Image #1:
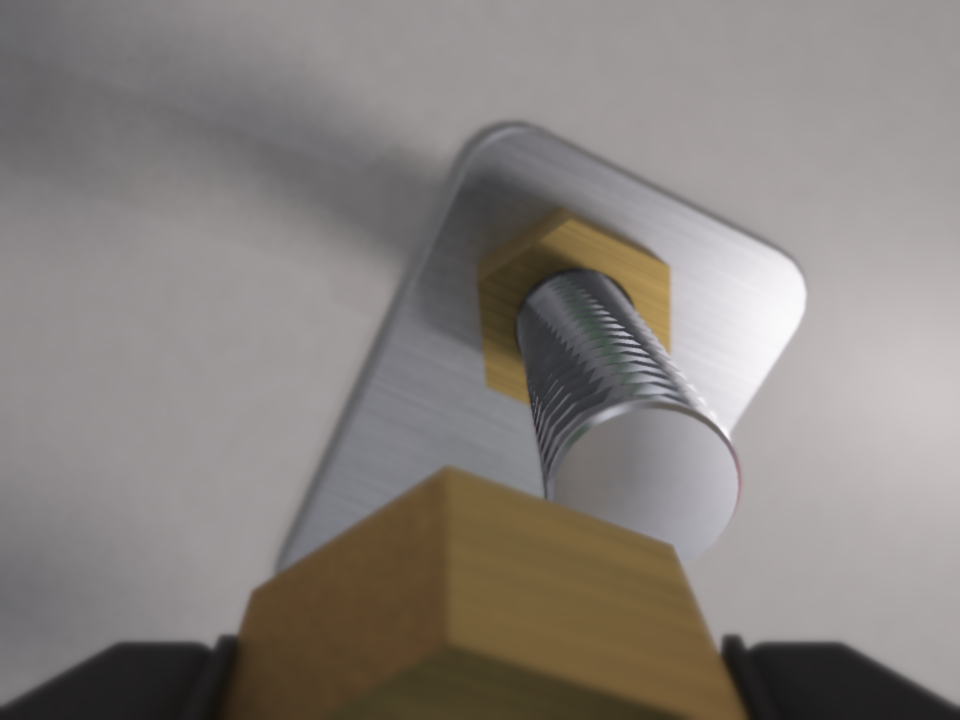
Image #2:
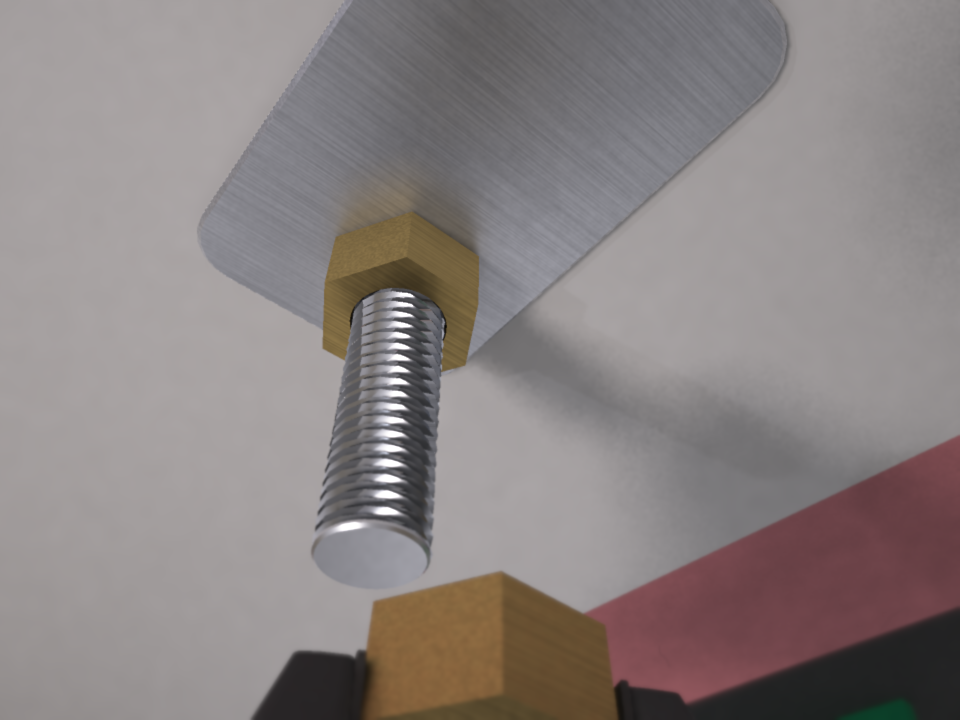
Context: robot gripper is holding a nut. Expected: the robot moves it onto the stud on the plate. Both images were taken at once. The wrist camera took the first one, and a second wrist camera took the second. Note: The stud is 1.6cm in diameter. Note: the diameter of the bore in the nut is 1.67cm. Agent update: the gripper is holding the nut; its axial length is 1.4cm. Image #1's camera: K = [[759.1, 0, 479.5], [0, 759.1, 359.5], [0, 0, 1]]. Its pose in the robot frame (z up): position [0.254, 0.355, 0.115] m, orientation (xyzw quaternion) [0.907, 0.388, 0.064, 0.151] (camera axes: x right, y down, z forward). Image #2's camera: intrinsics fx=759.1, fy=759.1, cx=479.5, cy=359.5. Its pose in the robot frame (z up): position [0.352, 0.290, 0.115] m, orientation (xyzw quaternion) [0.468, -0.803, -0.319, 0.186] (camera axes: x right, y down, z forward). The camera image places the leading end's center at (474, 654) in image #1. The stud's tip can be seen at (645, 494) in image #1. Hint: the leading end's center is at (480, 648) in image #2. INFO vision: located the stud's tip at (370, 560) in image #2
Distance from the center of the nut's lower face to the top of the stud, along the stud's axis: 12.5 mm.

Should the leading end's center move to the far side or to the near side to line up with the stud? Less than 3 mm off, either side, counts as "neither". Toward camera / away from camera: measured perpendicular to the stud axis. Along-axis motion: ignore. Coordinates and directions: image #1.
neither

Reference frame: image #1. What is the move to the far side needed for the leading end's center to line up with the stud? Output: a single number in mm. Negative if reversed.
-2.1

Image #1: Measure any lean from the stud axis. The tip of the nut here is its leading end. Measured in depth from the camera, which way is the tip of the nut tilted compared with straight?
Toward the camera

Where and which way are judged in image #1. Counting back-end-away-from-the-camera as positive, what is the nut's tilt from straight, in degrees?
6.3 degrees

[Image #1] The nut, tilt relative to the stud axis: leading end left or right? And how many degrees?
Left, 1.2°
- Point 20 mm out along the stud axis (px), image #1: (722, 677)
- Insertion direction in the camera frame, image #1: [0.00, -0.32, 0.95]
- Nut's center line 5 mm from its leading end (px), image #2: (480, 690)
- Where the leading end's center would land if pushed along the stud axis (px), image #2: (480, 554)
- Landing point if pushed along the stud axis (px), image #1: (475, 547)

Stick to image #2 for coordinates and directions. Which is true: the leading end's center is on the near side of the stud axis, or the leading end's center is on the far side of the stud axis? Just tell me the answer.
Near side

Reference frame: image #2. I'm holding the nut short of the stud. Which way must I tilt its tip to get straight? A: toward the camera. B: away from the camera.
A
